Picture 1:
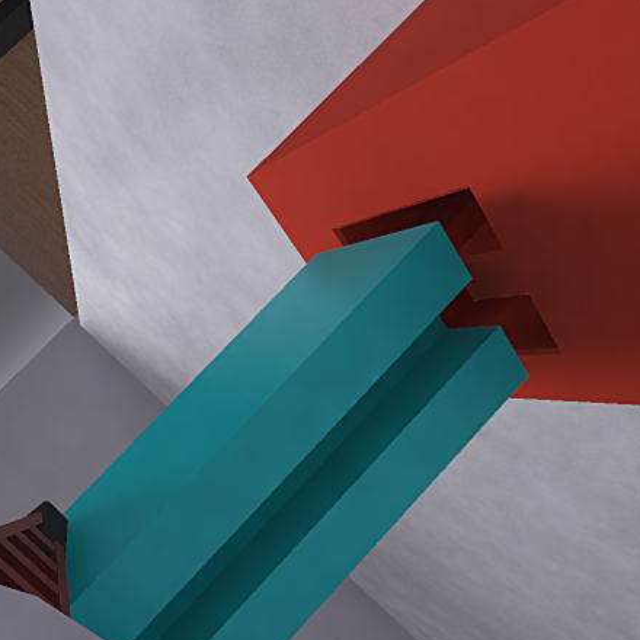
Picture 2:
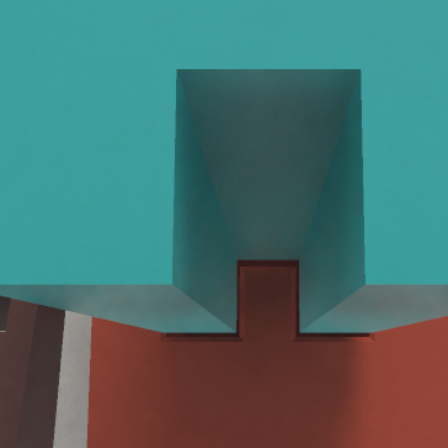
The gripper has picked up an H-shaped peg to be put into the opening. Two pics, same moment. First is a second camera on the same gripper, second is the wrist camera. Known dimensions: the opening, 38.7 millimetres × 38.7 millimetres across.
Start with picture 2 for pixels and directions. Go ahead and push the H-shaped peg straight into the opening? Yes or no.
Yes. It's lined up and straight, so push it straight in.
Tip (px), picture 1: (414, 310)
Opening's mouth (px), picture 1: (437, 286)
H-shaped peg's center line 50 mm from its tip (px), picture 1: (260, 473)
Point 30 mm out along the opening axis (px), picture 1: (347, 382)
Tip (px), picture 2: (268, 228)
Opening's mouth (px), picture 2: (267, 234)
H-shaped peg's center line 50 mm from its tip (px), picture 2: (268, 188)
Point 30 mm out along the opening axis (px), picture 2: (267, 214)
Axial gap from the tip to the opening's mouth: 7.5 mm
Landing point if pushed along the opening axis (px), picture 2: (268, 232)
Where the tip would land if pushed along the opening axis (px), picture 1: (436, 286)
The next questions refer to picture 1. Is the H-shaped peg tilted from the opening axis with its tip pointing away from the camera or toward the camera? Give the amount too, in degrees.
Away, 0.1°
